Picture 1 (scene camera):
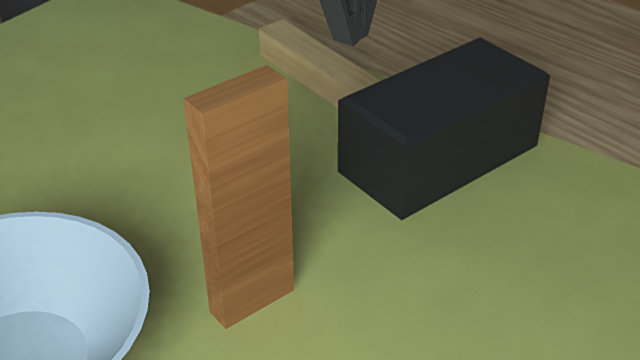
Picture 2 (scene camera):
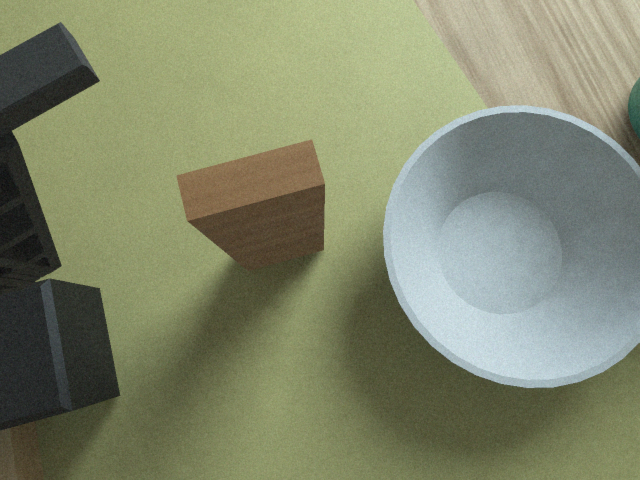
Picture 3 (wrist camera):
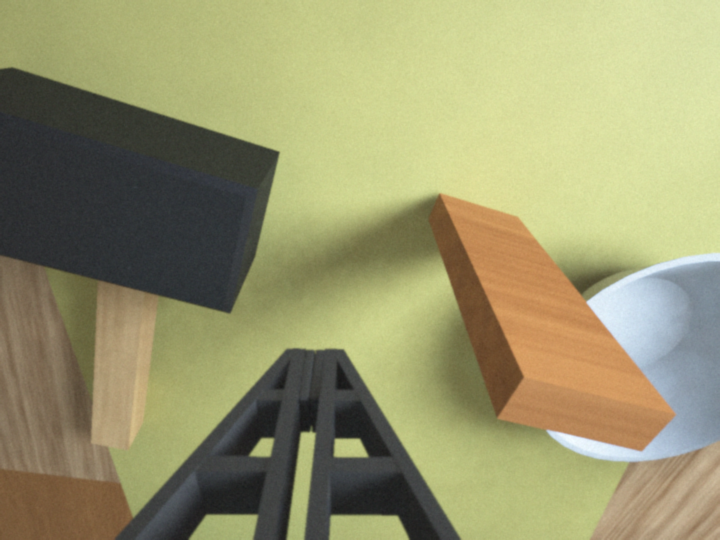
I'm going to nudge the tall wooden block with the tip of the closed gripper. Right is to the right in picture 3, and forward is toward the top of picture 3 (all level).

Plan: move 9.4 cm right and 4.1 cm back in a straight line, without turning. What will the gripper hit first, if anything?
The tall wooden block
